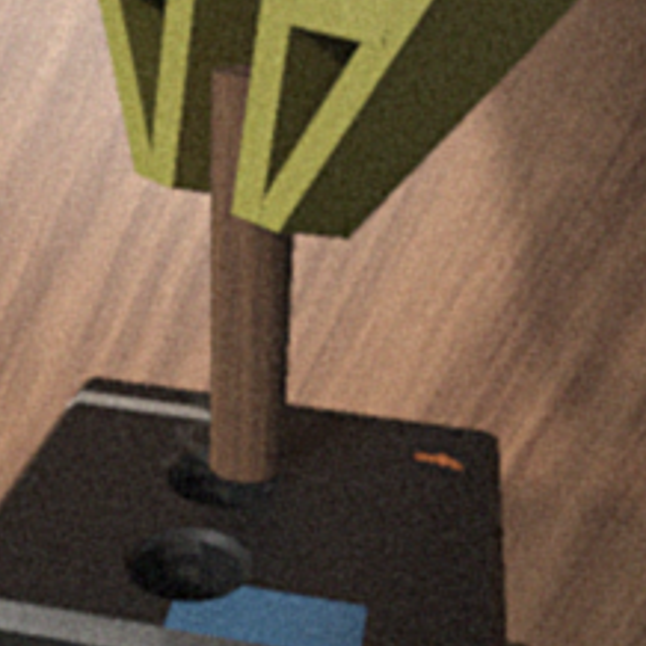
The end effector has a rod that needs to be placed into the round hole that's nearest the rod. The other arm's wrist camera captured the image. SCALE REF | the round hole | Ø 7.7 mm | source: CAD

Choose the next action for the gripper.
Swing the rod's rear end 2.6° to the right and 2.6° nearer to the camera, pivoting on its leading end. Move the rod 1.8 mm to the left and 1.8 mm nearer to the camera. Then slide it straight in.
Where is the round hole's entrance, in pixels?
x=222, y=477
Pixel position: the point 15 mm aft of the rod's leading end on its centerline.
x=251, y=278
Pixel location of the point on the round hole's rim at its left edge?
x=173, y=474
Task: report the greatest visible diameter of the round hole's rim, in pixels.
98 px
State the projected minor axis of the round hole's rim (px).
50 px
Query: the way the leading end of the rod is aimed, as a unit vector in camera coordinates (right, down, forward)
[-0.01, 0.85, 0.53]
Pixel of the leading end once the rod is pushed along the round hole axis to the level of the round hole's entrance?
x=246, y=467
